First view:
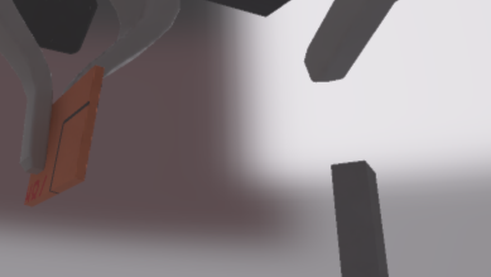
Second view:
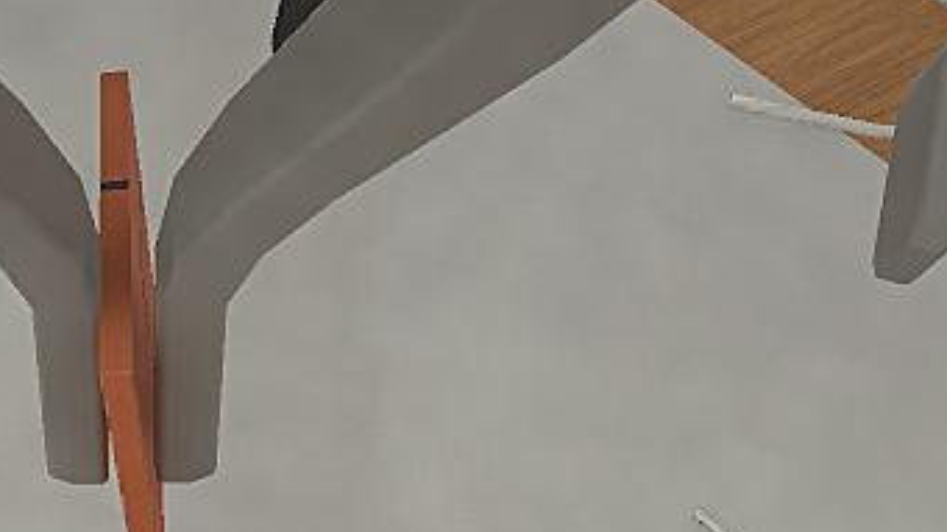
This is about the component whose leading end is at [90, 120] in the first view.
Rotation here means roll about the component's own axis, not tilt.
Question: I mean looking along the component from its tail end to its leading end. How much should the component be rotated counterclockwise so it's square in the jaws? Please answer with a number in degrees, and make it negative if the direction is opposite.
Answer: -6
